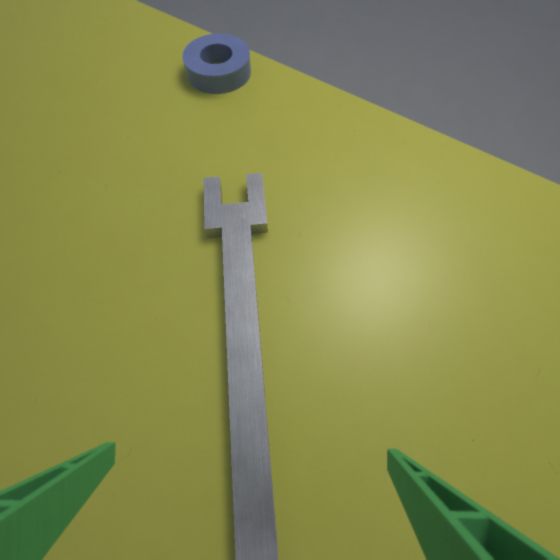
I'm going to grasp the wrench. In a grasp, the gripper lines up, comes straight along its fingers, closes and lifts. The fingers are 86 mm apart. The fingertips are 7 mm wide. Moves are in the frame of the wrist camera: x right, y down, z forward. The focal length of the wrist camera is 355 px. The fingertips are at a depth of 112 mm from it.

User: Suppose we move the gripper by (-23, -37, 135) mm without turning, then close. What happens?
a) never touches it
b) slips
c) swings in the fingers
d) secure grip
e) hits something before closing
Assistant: d
